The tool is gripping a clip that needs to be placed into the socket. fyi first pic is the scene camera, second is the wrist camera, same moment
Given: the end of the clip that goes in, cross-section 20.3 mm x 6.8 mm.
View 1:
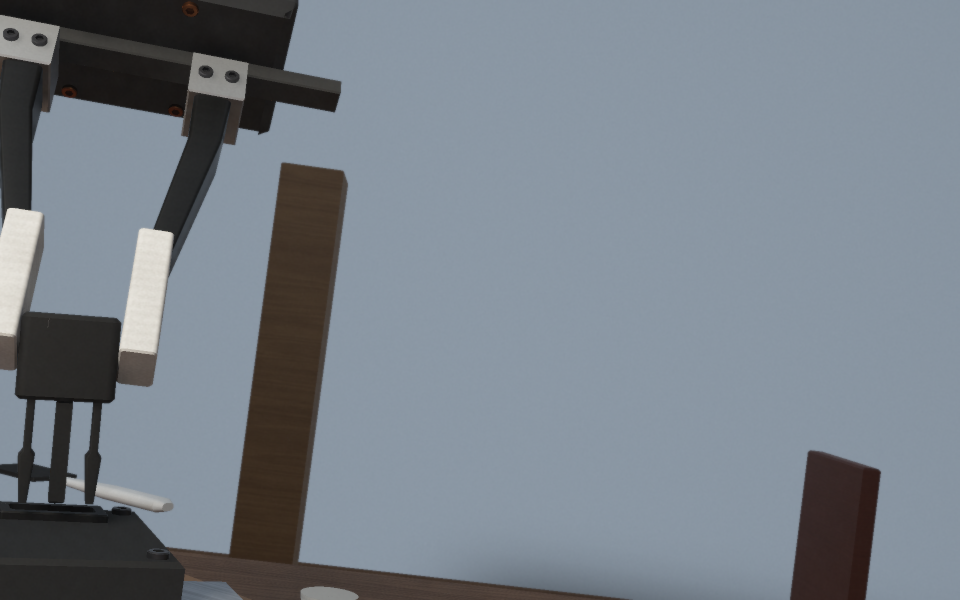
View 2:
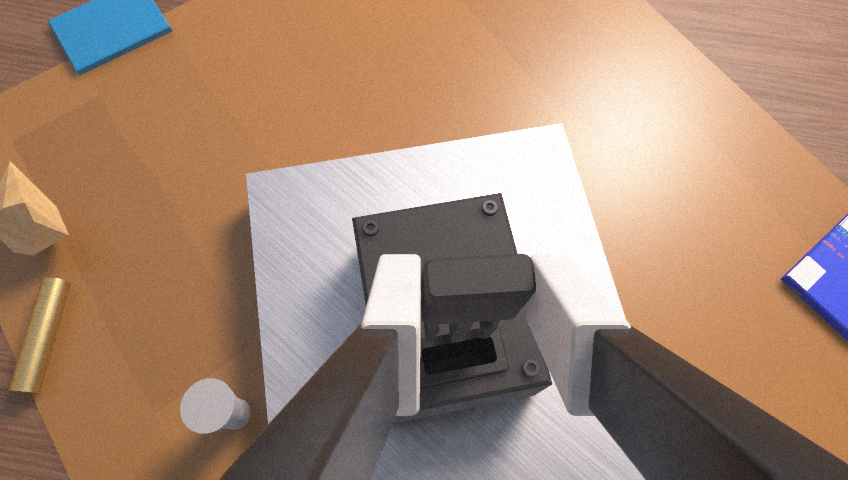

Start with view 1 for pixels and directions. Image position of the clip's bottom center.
(55, 501)
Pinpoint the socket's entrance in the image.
(52, 508)
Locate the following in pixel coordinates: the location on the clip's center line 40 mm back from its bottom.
(69, 346)
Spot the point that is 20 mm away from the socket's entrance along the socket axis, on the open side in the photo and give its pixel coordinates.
(62, 432)
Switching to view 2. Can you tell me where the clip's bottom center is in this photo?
(456, 328)
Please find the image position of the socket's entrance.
(459, 355)
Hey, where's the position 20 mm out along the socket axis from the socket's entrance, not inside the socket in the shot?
(464, 341)
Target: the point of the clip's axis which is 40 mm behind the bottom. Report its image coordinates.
(475, 287)
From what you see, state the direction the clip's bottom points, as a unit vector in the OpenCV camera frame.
[-0.06, 0.38, 0.92]
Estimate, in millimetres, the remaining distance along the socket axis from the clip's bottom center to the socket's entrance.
3.2 mm
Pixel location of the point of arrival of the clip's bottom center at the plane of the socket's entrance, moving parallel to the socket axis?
(455, 331)
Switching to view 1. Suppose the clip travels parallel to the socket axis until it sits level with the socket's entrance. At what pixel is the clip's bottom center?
(54, 513)
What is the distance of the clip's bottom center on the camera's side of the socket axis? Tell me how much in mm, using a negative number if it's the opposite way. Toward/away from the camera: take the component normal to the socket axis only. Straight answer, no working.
+7.1
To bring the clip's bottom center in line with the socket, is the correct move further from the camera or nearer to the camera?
Further
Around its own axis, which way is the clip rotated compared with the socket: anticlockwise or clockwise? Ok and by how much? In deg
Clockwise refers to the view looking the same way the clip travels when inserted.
Clockwise, 6 deg
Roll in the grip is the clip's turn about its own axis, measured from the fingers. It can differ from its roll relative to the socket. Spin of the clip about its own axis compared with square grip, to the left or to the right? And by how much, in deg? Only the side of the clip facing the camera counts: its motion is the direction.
Right, 5 deg
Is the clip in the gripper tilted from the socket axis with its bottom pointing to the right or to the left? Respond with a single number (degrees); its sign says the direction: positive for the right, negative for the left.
+3
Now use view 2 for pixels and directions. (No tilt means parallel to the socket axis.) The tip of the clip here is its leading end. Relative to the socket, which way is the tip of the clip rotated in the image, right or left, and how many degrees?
Left, 3 degrees
